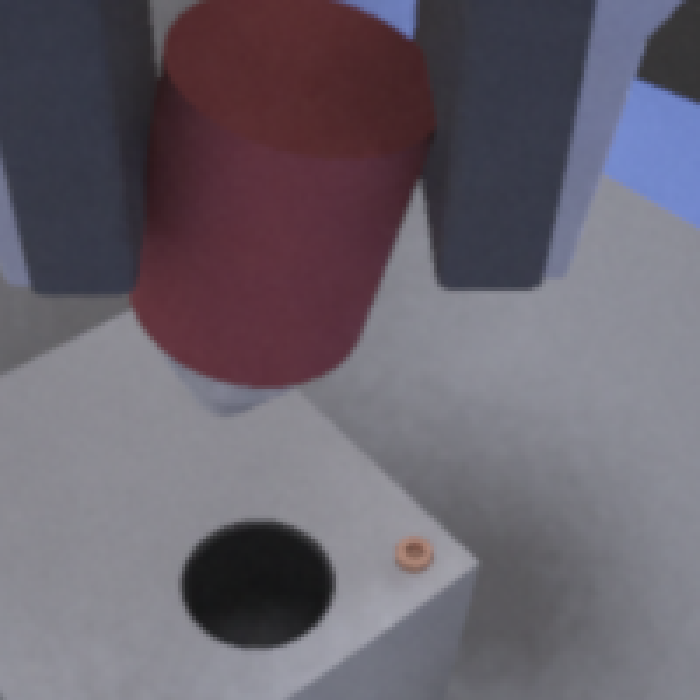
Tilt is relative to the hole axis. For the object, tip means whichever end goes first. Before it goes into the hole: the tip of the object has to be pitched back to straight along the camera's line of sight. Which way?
Toward the lens

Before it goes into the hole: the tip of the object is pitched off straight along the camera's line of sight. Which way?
Away from the lens

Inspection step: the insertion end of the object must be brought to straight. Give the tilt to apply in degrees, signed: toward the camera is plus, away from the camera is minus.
3°

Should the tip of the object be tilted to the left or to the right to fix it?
The tip should be tilted to the right.

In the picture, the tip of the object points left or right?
left

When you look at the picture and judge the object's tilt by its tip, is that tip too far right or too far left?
The tip is too far left.

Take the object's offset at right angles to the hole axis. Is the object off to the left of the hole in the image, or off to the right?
It's off to the left.
